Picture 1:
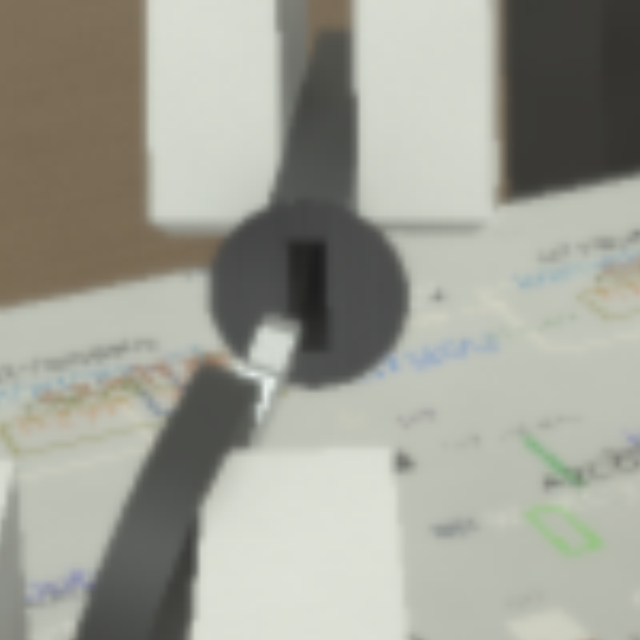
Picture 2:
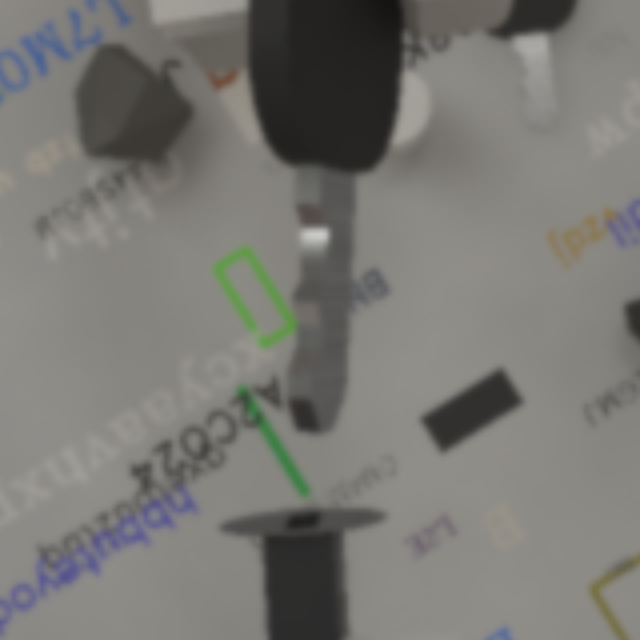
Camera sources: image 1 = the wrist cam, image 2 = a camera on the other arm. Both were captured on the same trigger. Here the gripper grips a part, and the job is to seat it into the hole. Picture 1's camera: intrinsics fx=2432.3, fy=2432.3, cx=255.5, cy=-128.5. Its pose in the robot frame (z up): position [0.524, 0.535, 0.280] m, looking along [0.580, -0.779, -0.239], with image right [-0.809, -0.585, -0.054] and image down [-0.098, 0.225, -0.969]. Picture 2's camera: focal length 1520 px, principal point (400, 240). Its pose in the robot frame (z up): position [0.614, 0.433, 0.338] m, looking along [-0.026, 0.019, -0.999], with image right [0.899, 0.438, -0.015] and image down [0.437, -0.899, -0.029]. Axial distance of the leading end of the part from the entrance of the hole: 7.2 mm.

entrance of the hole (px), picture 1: (308, 295)
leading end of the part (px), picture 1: (278, 348)
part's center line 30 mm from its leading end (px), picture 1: (160, 585)
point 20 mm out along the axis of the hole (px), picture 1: (277, 431)
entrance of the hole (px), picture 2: (303, 521)
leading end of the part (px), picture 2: (314, 431)
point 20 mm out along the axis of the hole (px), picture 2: (289, 276)
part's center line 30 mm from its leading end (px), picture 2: (331, 67)
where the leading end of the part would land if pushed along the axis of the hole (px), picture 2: (319, 519)
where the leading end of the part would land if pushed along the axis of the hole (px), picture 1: (289, 303)

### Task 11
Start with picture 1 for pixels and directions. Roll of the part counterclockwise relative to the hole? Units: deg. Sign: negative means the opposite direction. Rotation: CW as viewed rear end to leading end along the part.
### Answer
-19

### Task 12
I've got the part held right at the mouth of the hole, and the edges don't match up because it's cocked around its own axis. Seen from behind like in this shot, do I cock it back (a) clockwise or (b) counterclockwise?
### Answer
b

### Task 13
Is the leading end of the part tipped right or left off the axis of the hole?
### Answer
right

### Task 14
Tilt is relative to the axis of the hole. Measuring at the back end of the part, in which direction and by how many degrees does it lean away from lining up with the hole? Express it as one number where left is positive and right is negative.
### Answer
+6°

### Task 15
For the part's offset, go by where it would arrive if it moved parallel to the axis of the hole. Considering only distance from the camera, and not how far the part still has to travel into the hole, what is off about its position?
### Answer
It is too far from the camera

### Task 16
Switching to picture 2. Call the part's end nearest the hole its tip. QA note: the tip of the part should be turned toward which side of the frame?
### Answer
Right

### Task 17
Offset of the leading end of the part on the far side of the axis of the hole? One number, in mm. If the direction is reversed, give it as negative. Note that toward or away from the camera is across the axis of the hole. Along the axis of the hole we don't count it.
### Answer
+0.5
